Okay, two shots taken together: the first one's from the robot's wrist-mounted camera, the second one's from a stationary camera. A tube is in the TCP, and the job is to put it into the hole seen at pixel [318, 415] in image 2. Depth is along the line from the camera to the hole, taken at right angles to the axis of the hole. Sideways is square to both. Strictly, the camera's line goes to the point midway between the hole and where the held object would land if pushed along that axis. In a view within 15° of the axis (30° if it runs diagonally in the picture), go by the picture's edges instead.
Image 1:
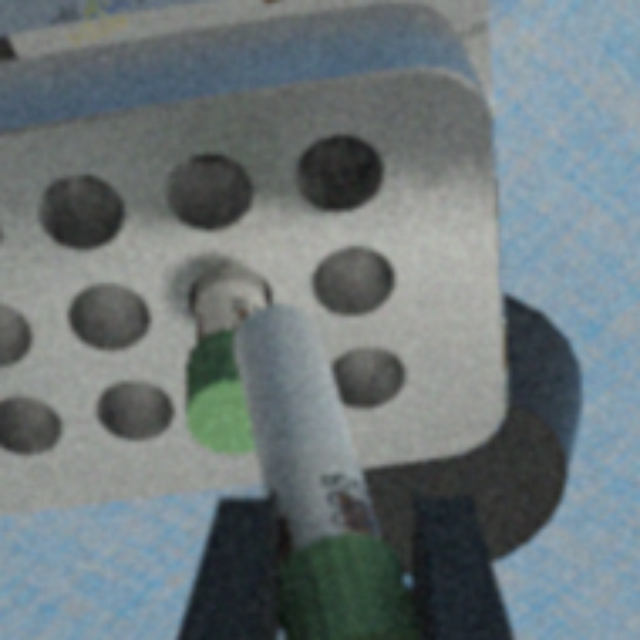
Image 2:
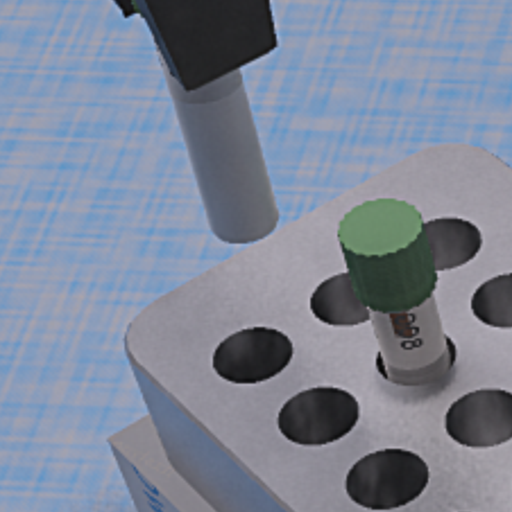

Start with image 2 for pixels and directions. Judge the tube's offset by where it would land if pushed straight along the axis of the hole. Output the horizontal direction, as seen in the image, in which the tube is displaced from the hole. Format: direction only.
left

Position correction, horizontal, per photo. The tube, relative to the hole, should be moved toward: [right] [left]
Right

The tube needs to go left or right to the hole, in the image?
Right

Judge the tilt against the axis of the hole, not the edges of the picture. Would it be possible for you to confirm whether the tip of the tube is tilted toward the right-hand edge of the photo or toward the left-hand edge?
It is tilted toward the left-hand edge.

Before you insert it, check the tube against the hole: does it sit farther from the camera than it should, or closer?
Farther

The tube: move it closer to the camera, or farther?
Closer

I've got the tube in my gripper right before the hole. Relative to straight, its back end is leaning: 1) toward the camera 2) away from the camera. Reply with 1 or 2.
2

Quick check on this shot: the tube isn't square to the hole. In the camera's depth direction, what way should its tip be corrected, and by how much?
Away from the camera, 7°

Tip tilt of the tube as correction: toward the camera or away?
As correction, the tip should be tilted 7° away from the camera.
